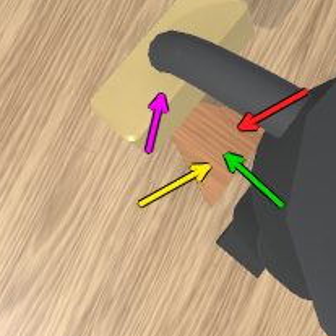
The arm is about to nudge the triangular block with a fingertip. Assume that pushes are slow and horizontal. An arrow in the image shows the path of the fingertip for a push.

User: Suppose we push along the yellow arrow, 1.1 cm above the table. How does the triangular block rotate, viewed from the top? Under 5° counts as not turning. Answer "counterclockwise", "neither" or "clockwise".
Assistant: counterclockwise
